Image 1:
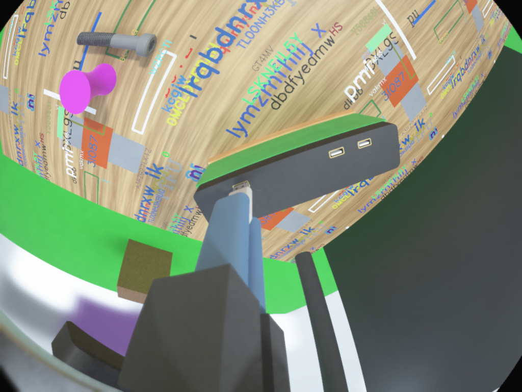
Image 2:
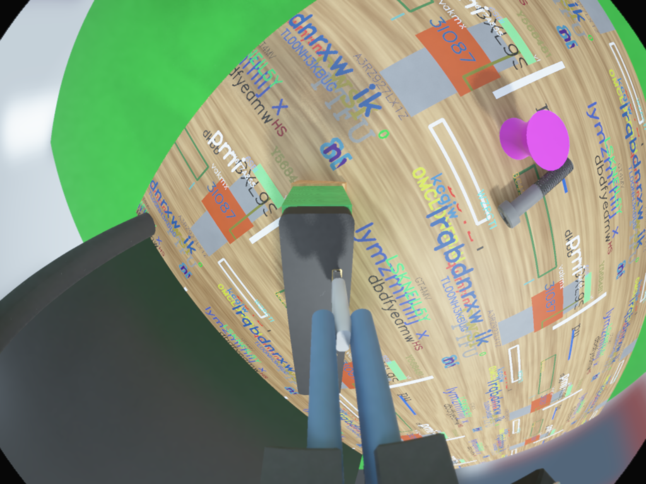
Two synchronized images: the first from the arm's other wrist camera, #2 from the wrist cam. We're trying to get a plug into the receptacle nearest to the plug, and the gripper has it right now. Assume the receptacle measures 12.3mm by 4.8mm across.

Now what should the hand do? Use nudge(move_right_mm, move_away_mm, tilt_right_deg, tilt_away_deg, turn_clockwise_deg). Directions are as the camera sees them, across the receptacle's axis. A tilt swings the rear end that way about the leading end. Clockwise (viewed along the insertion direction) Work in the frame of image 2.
nudge(0.0, 0.0, 0, 0, 0)
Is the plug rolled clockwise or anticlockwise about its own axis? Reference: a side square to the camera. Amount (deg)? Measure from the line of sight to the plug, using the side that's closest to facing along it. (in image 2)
clockwise, 6.9 degrees
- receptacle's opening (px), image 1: (241, 186)
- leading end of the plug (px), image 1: (241, 186)
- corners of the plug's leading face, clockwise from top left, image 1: (233, 187), (246, 181), (249, 186), (235, 191)
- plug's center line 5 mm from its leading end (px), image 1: (240, 189)
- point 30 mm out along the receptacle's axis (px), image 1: (239, 204)
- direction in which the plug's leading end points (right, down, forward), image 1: [-0.03, -0.47, 0.88]
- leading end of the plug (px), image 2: (336, 279)
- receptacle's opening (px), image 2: (336, 278)
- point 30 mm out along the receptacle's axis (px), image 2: (339, 308)
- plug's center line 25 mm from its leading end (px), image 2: (339, 304)
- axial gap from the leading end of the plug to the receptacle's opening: 1.1 mm
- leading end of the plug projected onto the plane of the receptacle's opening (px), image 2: (336, 278)
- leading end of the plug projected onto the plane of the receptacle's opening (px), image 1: (241, 186)
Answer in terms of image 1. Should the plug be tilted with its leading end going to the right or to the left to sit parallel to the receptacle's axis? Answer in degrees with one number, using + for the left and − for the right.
0.2
